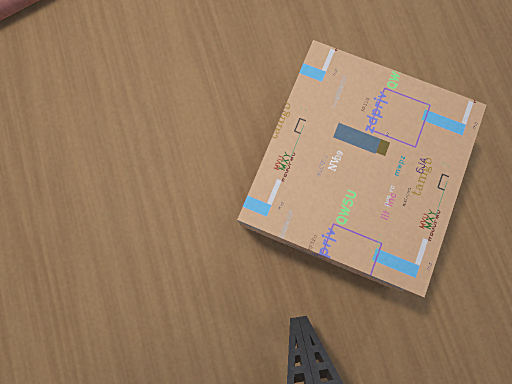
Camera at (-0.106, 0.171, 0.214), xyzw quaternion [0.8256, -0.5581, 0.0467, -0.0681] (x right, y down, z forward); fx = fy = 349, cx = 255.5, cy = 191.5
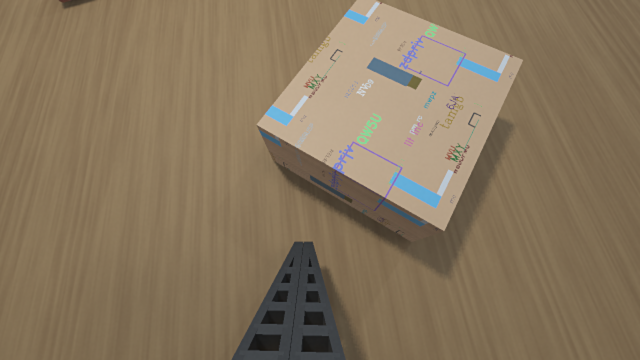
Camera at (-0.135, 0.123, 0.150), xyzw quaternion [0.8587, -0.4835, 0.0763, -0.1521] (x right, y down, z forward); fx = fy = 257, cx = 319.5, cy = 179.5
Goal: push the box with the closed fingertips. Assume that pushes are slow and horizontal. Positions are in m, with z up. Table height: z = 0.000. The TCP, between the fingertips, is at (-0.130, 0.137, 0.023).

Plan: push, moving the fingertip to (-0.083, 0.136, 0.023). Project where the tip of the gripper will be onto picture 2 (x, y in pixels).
(353, 167)

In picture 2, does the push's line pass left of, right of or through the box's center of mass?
Through it

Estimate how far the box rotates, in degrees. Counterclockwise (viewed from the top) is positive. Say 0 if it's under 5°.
0

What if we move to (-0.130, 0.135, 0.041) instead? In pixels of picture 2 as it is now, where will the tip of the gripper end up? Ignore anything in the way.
(305, 243)

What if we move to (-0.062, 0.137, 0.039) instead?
(375, 121)
